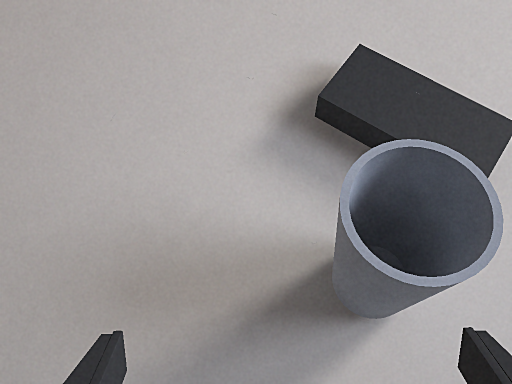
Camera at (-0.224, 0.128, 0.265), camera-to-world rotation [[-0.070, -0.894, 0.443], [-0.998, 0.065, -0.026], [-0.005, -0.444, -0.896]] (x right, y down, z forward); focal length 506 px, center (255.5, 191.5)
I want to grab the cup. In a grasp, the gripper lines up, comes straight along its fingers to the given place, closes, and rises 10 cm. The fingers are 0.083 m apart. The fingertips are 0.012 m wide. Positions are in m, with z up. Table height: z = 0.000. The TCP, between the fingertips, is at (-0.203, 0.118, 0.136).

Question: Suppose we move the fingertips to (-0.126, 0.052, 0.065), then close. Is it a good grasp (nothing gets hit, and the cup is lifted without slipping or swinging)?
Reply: Yes.
